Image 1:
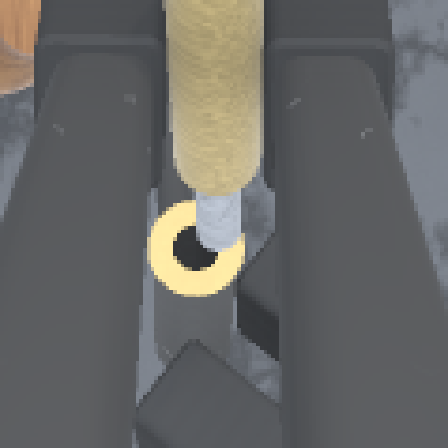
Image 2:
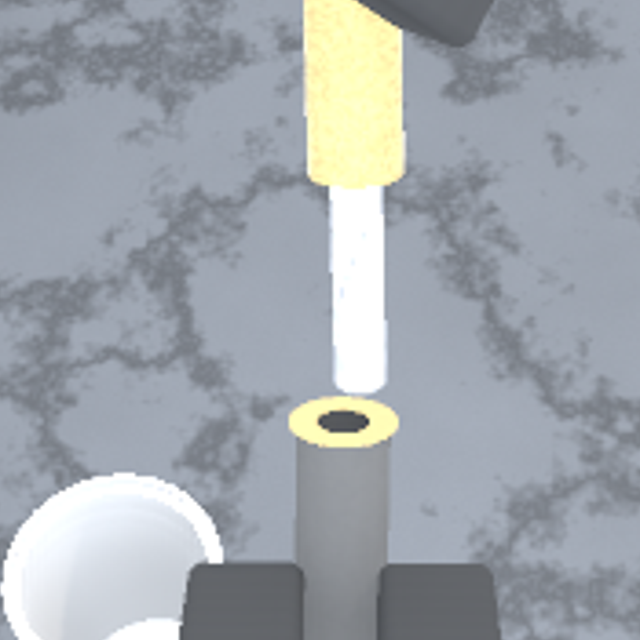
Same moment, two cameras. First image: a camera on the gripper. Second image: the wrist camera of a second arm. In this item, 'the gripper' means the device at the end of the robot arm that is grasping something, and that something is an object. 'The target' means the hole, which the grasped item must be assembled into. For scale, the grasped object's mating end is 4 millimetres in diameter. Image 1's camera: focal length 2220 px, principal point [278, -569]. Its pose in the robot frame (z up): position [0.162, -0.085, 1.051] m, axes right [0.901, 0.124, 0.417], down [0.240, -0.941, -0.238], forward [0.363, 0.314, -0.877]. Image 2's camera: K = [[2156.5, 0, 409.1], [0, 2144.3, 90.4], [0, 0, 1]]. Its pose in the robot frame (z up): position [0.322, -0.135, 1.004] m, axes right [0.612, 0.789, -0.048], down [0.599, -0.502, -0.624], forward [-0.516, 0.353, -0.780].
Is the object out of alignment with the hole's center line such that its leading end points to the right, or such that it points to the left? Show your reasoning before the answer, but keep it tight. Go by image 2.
Leading end at [360, 387]
20 mm back along its center line: [355, 147]
If it were straight, that would be at [364, 148]
The difference has a component of 9.1 px to the left
At about 13.3 px/mm, that's 9.1 / 13.3 = 0.7 mm
Its tail end leans asin(0.7 / 20) = 2° that way, so its leading end points to the right
Answer: Right

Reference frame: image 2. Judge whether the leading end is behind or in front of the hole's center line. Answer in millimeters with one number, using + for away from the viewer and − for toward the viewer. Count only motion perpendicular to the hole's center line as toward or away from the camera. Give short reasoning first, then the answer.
Image 2: leading end at [360, 387], hole at [343, 421]
Image 1: leading end at [219, 231], hole at [196, 247]
Let g be the gap along the axis, d the offset away from image 2's camera, and s the offset to the right in image 2
s ≈ 1.3 mm
In image 2 it looks 2.7 mm out along the axis: 0.89 g + 0.45 d = 2.7
In image 1 it looks 2.0 mm across the axis (right is positive): -0.79 d + 0.61 s = 2.0
Solving: g = 3.8 mm, d = -1.5 mm
Answer: -1.5
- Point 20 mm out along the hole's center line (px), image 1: [199, 157]
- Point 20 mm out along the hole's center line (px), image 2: [346, 187]
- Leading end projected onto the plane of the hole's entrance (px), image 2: [359, 431]
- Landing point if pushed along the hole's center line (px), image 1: [218, 247]
